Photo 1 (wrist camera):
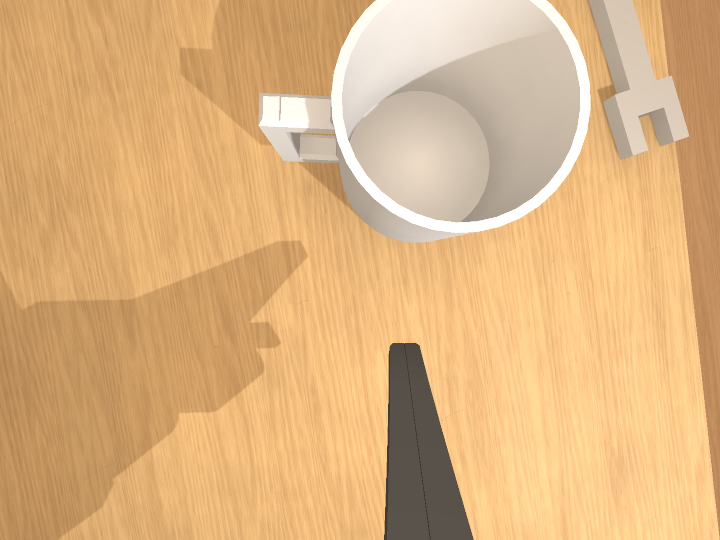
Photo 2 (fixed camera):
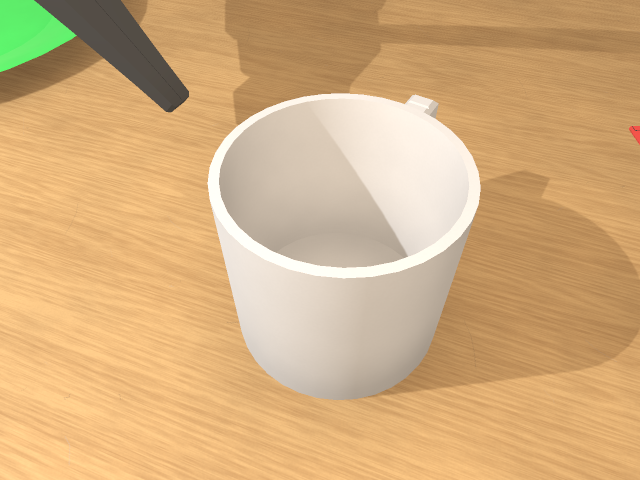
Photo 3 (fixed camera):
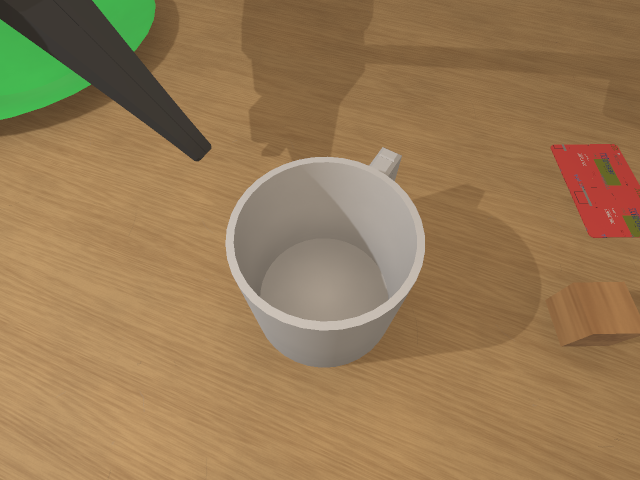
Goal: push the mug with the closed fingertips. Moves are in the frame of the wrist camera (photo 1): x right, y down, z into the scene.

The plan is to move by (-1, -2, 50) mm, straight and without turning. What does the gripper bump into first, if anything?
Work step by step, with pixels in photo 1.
Path of the gripper's tip: (403, 346) to (389, 321)
Height above the table: 67 mm to 17 mm
Nothing is in the way.
Answer: Nothing
